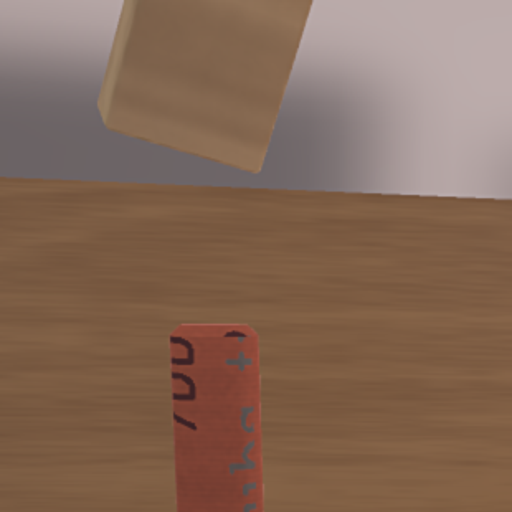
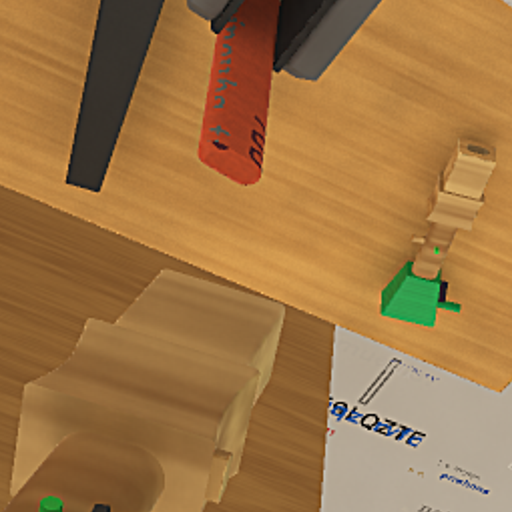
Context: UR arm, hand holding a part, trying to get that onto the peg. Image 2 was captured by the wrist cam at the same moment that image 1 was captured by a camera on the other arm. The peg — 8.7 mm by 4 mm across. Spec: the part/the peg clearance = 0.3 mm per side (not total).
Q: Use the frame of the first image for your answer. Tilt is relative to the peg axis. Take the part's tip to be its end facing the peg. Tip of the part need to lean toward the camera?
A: Yes
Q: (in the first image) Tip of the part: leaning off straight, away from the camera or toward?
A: Away
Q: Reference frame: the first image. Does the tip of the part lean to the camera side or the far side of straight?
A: It leans to the far side, by 15°.
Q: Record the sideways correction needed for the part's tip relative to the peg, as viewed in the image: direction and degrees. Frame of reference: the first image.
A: Right, 17°
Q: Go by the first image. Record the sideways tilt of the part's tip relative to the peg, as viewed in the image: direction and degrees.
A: Left, 17°
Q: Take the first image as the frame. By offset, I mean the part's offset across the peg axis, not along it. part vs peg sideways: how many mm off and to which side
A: 2.8 mm, left
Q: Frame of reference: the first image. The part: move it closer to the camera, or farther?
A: Closer
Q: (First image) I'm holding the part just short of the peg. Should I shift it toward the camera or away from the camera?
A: I should shift it toward the camera.
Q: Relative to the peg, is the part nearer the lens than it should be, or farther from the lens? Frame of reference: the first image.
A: Farther
